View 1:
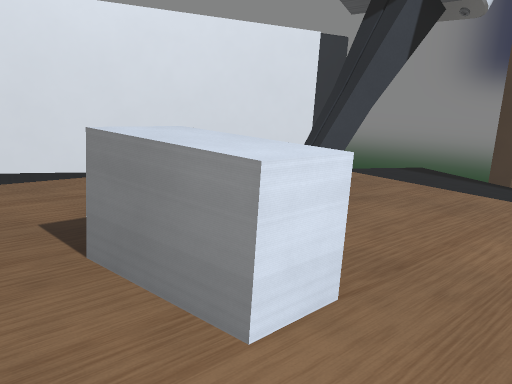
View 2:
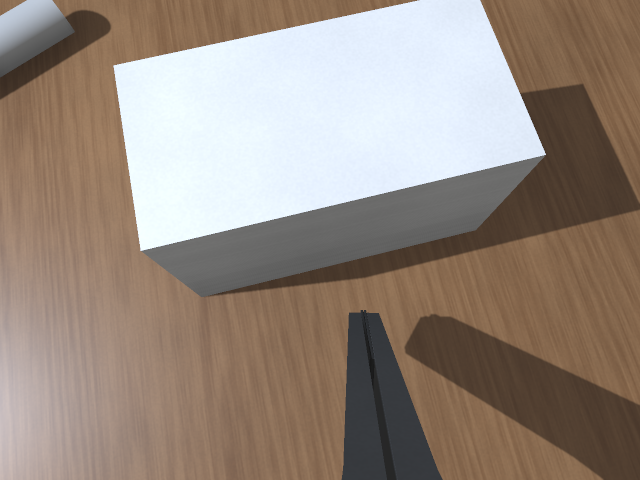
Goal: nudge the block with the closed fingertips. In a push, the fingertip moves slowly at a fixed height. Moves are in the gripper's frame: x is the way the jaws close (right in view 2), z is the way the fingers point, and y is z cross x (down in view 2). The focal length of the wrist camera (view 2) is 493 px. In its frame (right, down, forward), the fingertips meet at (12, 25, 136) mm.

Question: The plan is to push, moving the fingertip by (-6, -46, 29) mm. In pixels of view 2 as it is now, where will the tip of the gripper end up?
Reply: (343, 154)

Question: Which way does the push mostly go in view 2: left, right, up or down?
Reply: up

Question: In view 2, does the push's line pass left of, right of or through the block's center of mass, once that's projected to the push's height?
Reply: Right of it

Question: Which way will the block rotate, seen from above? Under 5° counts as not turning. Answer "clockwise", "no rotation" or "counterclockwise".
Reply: counterclockwise
